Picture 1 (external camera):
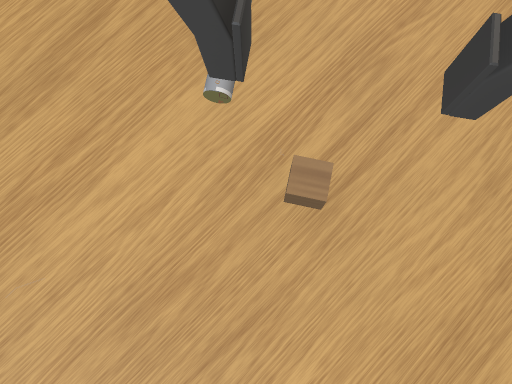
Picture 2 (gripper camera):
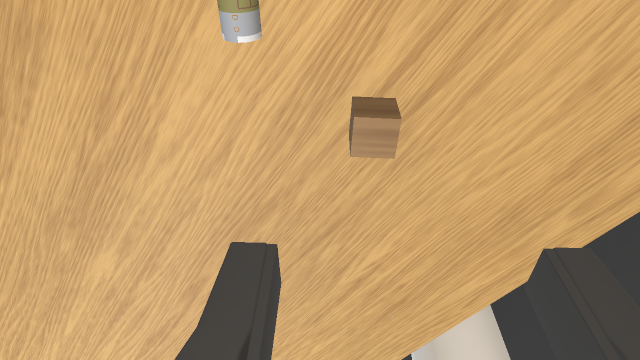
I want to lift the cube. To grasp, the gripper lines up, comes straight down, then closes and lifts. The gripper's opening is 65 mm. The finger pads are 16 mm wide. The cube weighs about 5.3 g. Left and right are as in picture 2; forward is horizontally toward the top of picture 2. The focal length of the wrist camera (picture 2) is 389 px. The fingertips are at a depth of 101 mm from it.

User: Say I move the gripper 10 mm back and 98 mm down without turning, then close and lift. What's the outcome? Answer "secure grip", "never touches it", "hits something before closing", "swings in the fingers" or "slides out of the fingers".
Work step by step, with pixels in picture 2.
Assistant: Open fingertips: (302, 119) and (440, 120)
Their height above the table: 6 mm
Way in: clear.
The fingers overlap it by 15 mm from their tips.
Width at the pads: 20 mm
Once gripped, the pads press on it head-on.
Weight: about 5.3 g
Center of mass: (373, 127), 1 mm horizontally from the middle of where it's gripped
The pads can hold that.
Answer: secure grip

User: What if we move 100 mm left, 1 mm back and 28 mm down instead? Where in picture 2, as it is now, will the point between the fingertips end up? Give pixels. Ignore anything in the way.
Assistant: (81, 193)

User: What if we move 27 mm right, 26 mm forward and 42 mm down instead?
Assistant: (486, 102)
